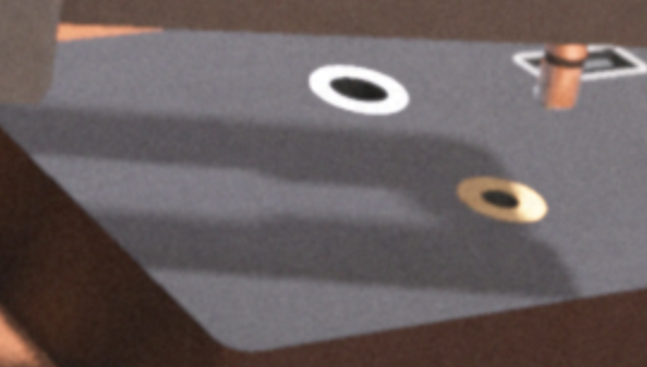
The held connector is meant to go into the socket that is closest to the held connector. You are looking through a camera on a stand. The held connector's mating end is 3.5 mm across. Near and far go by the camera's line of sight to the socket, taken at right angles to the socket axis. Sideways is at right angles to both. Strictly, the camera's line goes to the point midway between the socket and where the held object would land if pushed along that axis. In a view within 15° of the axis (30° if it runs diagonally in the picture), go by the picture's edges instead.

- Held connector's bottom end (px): (553, 104)
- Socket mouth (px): (500, 199)
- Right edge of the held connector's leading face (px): (568, 107)
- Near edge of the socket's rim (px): (498, 208)
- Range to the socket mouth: 23.3 cm
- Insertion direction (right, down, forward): [-0.09, 0.89, 0.45]
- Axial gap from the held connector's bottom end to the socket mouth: 13 mm
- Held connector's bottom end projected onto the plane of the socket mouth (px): (518, 228)

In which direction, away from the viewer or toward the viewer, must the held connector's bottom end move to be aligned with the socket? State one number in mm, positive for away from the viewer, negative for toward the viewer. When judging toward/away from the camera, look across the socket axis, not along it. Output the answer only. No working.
+5

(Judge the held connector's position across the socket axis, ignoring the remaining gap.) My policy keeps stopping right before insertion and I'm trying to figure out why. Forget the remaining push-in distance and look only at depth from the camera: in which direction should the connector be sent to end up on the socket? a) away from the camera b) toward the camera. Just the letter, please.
a
